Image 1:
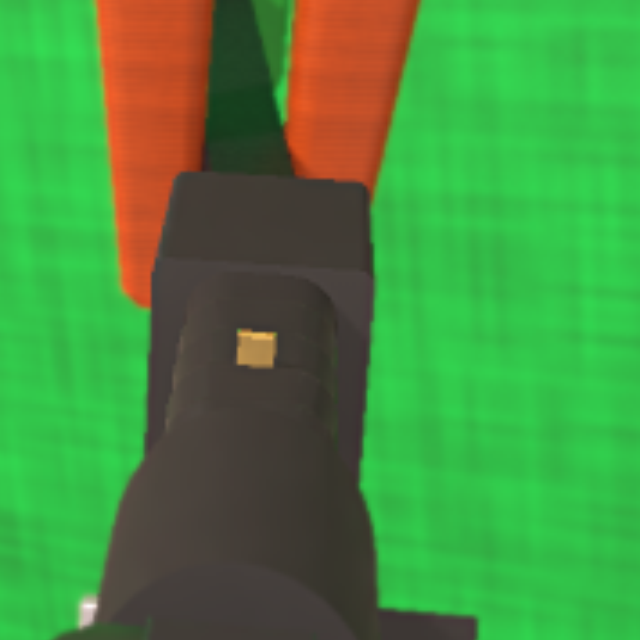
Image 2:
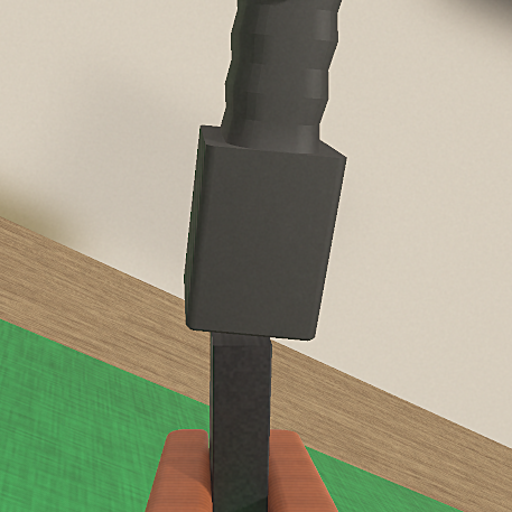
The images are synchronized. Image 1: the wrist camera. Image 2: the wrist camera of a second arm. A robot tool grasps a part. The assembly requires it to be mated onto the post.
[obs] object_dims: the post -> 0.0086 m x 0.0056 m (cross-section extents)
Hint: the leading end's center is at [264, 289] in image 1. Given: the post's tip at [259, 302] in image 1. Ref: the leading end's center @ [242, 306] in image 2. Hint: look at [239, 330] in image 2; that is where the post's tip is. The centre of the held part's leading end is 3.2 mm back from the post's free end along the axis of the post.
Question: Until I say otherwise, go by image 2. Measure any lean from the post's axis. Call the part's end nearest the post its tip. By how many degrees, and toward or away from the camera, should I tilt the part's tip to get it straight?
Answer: 3 degrees, toward the camera.
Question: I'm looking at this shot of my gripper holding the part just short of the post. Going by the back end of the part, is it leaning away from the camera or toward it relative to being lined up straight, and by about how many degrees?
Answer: Toward the camera, 3°
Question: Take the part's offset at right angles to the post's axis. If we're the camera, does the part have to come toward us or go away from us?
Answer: away from us
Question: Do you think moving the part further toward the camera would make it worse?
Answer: Yes
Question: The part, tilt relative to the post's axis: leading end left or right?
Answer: left
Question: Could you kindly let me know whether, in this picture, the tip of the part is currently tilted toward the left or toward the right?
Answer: The tip is tilted toward the left.
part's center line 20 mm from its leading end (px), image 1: [253, 425]
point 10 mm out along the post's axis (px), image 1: [272, 375]
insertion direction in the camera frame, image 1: [0.06, -0.36, 0.93]
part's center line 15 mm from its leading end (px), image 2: [264, 149]
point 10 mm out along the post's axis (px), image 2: [240, 232]
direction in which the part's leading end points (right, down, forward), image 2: [-0.09, 0.94, 0.32]
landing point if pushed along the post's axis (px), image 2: [242, 338]
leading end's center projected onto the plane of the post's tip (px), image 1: [260, 268]
